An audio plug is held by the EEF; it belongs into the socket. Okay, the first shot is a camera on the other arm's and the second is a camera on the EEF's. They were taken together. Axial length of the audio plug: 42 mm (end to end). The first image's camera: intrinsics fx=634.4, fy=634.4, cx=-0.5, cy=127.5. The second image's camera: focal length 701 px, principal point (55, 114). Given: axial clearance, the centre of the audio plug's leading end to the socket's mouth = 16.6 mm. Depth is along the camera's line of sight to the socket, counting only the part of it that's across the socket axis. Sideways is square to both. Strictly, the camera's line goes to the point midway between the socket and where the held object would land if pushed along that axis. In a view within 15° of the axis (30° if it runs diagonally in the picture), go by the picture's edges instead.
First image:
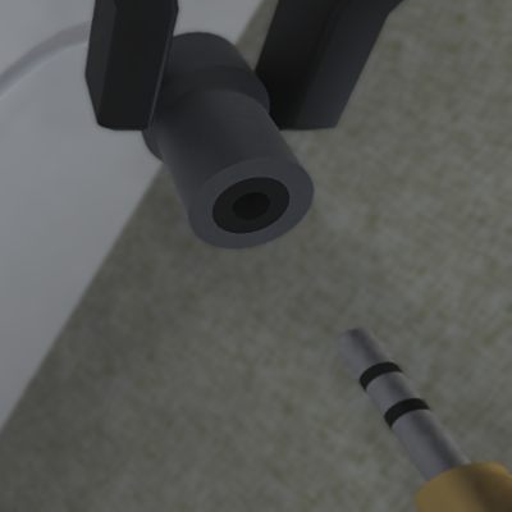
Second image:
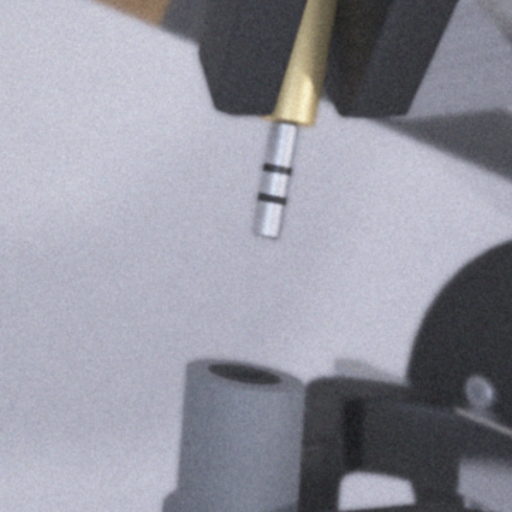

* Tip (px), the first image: (351, 336)
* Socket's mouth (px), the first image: (250, 206)
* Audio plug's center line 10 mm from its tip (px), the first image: (423, 437)
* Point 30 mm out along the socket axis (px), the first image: (398, 485)
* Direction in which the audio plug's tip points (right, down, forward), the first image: [-0.10, -0.52, 0.85]
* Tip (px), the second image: (265, 238)
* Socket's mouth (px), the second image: (244, 374)
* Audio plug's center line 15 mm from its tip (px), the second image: (287, 113)
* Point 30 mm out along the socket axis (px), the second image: (262, 127)
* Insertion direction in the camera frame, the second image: [-0.10, 0.99, -0.09]
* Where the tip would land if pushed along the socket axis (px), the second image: (254, 383)
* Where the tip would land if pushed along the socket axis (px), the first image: (279, 211)
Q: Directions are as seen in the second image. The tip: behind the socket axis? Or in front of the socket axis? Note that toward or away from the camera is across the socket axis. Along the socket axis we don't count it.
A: In front
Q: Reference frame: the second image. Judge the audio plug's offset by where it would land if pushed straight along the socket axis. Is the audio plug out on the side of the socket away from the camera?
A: No
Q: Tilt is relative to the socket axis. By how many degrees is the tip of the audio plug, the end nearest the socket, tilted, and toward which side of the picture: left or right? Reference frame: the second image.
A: 6° to the left
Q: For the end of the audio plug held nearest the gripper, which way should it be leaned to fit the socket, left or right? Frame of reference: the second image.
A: left
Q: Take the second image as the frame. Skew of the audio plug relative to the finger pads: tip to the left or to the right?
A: Left
